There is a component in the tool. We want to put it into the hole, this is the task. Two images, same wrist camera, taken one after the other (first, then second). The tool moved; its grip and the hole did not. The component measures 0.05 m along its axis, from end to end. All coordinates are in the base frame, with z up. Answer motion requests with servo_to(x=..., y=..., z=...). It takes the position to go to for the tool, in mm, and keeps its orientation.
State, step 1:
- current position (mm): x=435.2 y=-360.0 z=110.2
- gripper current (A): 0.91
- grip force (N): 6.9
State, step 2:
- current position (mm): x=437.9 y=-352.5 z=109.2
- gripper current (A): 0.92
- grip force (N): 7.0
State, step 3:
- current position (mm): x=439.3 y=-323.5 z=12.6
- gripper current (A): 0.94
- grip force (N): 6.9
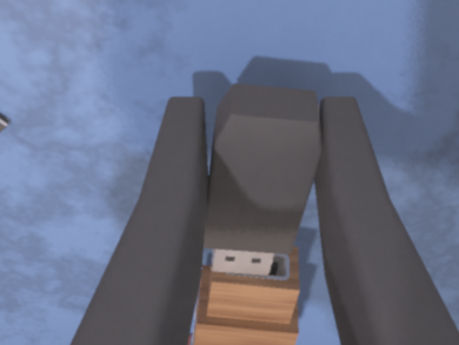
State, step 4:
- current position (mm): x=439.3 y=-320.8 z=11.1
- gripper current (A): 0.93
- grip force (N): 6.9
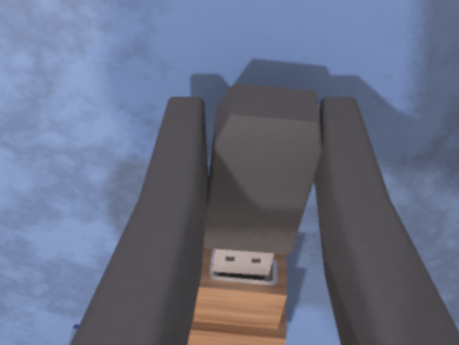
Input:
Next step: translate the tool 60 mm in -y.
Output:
servo_to(x=439.3, y=-380.8, z=11.1)
